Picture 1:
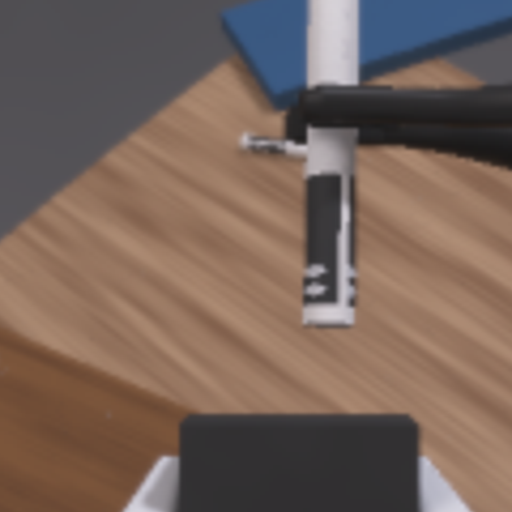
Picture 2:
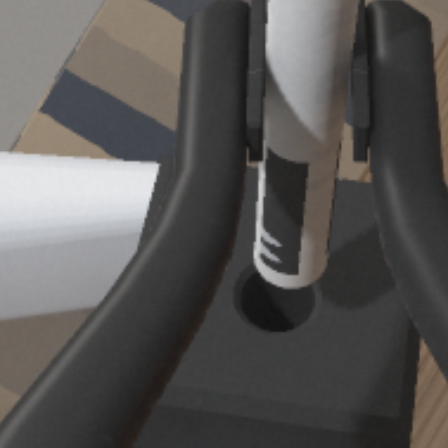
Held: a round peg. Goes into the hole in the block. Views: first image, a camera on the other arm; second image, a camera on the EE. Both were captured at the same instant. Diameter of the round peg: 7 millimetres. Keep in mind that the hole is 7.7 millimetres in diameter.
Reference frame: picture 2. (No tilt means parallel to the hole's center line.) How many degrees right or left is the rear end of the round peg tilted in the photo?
2° right.
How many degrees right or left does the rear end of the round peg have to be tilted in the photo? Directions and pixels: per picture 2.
2° left.
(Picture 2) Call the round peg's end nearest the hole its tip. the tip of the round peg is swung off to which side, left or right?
left
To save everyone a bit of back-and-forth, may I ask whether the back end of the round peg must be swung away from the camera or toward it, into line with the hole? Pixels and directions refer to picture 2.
Away
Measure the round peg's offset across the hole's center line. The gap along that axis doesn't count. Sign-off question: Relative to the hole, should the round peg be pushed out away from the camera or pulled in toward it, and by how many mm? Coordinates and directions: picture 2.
Out away from the camera, 3.1 mm
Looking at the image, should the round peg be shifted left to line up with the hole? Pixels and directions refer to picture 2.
Yes
